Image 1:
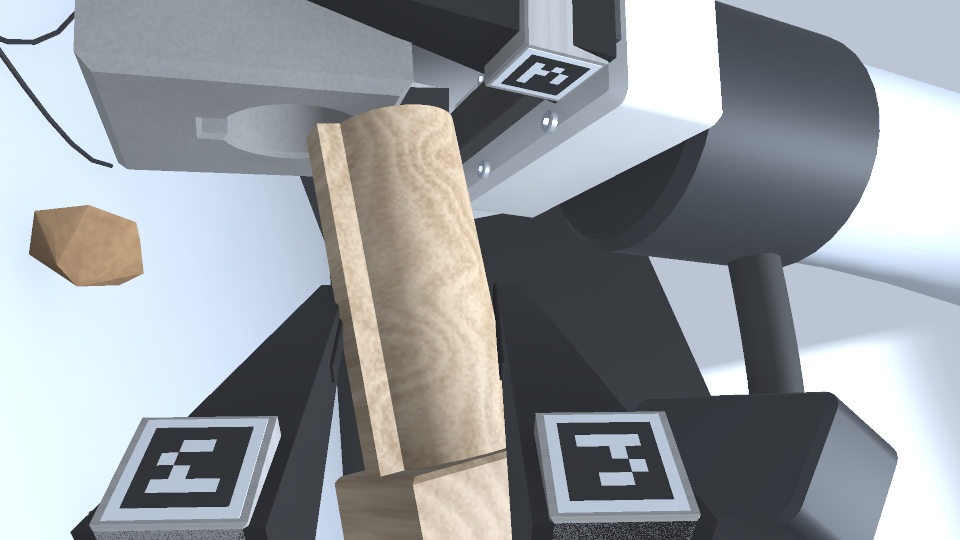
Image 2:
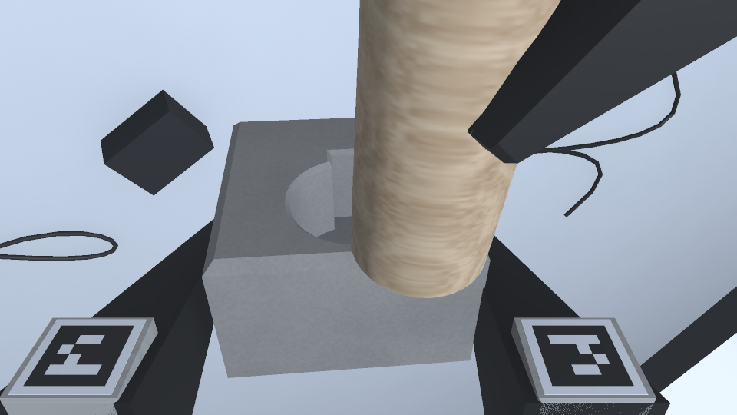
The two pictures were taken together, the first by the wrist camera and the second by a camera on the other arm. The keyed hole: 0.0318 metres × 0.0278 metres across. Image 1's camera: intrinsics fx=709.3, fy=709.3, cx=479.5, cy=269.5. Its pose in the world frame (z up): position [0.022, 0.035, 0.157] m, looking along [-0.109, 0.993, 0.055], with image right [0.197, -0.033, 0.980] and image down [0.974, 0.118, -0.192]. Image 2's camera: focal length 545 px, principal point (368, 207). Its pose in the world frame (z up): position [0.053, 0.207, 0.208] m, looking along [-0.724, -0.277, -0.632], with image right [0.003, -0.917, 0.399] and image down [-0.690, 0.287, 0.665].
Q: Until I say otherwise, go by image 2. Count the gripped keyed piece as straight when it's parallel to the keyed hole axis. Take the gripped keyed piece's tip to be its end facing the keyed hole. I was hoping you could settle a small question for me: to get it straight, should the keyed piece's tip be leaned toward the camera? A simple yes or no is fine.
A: Yes
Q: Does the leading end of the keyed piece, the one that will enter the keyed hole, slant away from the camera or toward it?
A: away
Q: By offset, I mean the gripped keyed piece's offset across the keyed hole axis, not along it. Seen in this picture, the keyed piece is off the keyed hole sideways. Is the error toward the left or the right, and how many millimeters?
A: Toward the right, 13 mm
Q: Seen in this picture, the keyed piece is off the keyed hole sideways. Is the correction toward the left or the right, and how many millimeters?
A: Toward the left, 13 mm
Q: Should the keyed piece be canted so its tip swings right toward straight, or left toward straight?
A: Right
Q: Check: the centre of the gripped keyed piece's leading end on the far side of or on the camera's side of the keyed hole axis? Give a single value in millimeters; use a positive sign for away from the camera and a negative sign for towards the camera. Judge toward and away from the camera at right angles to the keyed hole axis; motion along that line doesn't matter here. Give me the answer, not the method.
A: -16
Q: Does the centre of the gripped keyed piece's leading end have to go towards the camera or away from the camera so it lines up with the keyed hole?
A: Away
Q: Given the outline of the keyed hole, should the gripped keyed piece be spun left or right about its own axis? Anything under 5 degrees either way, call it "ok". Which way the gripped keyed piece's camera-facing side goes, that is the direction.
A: Right
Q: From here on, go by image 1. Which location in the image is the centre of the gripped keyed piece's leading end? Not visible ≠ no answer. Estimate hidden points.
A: (391, 131)
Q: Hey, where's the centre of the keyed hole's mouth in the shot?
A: (295, 133)
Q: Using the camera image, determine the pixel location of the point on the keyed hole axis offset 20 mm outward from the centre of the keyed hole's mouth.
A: (298, 228)
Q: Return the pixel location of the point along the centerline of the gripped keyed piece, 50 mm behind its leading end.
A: (440, 380)
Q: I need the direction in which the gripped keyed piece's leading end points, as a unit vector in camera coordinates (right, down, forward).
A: [-0.21, -0.97, 0.16]
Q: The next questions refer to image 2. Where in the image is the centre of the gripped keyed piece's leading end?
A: (418, 241)
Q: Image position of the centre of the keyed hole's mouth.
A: (356, 196)
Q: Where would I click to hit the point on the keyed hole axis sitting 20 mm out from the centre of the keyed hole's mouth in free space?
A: (355, 111)
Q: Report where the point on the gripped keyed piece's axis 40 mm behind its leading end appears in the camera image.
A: (453, 41)
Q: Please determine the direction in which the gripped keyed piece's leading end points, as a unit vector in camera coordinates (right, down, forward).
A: [-0.05, 0.70, 0.71]
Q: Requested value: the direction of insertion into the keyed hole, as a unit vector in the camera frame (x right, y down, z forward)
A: [-0.01, 0.78, 0.62]
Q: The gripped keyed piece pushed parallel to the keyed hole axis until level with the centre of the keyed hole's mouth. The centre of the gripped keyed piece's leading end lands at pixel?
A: (417, 250)
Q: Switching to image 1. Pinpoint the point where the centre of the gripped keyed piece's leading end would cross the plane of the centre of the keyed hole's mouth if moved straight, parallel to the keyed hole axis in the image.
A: (390, 120)
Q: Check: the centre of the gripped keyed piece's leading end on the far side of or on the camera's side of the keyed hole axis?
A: Camera's side
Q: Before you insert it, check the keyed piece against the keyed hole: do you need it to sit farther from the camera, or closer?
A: Farther
